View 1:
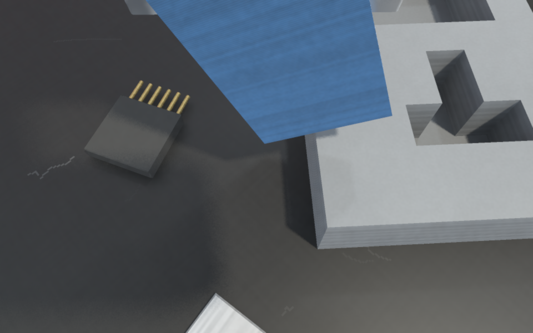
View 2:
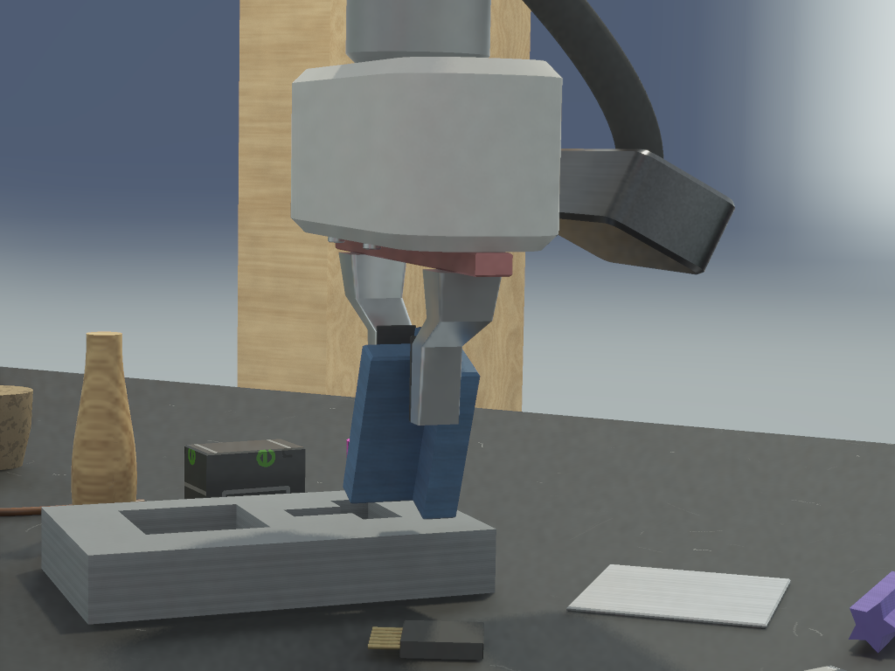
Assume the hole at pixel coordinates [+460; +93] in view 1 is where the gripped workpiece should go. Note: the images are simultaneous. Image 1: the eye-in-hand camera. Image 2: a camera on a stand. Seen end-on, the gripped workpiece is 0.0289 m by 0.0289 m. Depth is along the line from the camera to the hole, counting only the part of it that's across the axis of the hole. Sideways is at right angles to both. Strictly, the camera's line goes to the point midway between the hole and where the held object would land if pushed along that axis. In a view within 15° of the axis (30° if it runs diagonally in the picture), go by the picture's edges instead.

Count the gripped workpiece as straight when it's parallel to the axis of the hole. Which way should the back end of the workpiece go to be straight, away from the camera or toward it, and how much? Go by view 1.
Away from the camera, 11 degrees.

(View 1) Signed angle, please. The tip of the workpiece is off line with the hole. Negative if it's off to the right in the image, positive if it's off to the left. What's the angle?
-19°

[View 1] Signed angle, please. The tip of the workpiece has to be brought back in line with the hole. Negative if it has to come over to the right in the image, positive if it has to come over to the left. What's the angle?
19°

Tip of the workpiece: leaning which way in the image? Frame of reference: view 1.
Right

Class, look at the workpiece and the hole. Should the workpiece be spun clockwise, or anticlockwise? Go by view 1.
anticlockwise

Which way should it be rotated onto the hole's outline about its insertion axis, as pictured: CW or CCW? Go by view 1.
CCW

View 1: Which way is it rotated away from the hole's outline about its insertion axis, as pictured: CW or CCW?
CW

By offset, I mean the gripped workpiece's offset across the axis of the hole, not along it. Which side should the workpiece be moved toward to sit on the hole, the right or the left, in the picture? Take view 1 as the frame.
right

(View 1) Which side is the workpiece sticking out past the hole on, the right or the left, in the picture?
left

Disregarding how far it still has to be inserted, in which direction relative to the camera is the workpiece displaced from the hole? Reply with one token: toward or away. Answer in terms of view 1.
toward

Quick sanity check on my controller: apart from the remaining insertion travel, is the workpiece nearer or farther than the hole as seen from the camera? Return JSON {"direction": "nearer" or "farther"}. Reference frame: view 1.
{"direction": "nearer"}

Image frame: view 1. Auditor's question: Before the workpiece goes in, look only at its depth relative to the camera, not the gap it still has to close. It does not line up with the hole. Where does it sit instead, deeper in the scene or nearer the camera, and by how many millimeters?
Nearer the camera, 23.8 mm
